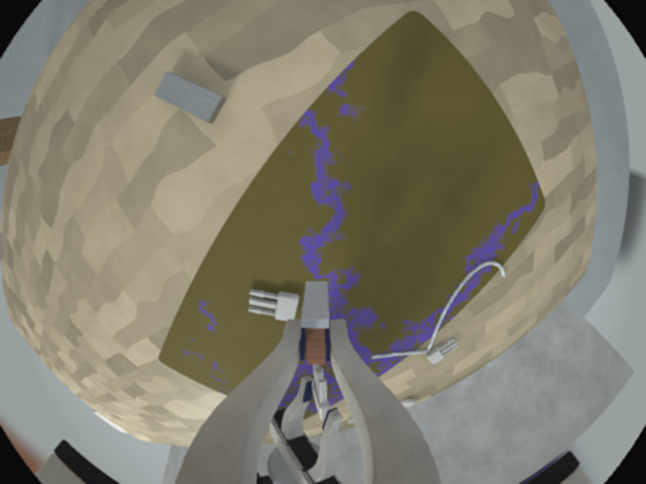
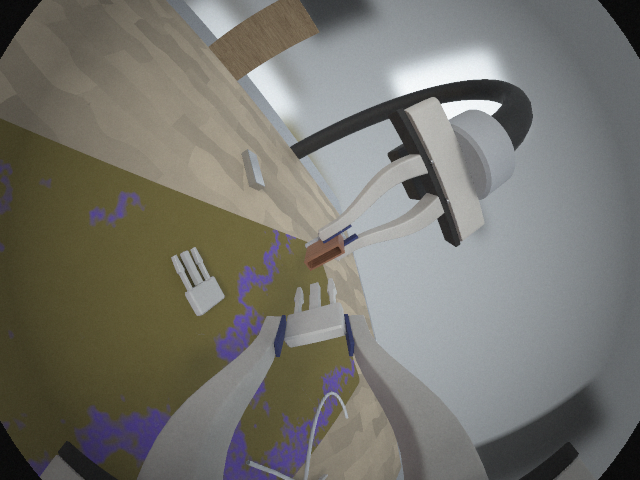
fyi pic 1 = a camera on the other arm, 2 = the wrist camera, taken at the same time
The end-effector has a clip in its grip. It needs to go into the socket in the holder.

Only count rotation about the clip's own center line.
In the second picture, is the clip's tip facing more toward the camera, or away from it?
away
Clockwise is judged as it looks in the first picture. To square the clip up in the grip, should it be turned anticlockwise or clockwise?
anticlockwise
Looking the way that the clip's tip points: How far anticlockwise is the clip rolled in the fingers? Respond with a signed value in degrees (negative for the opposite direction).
18.1
